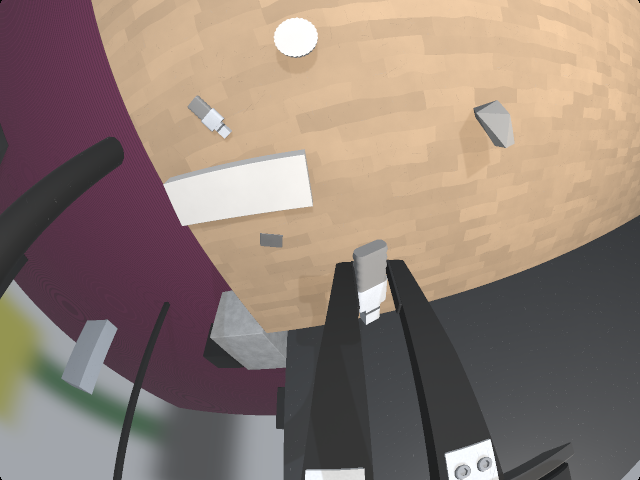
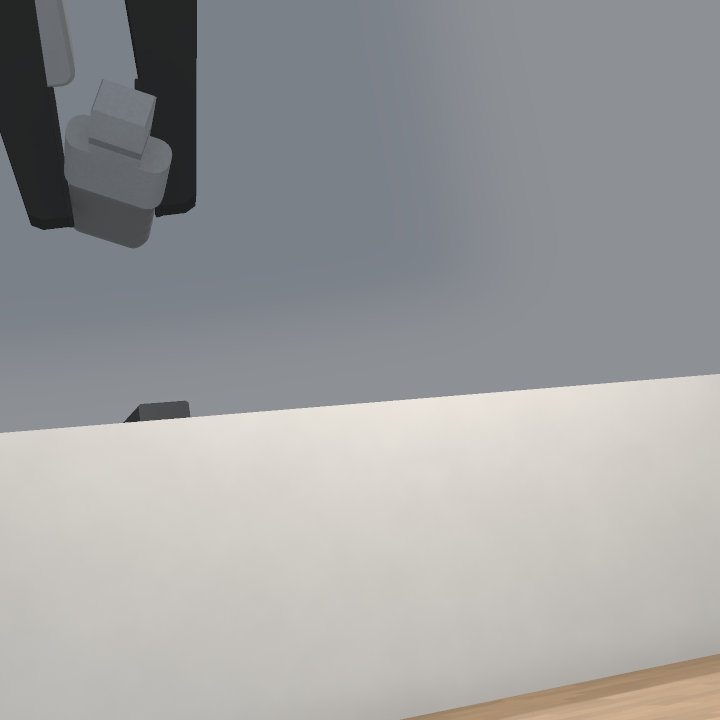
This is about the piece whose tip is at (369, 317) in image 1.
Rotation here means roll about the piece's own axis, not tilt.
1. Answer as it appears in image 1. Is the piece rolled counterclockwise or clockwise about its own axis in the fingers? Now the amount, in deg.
25 degrees counterclockwise
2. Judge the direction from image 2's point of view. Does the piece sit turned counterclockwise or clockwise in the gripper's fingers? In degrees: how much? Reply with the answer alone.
25 degrees clockwise
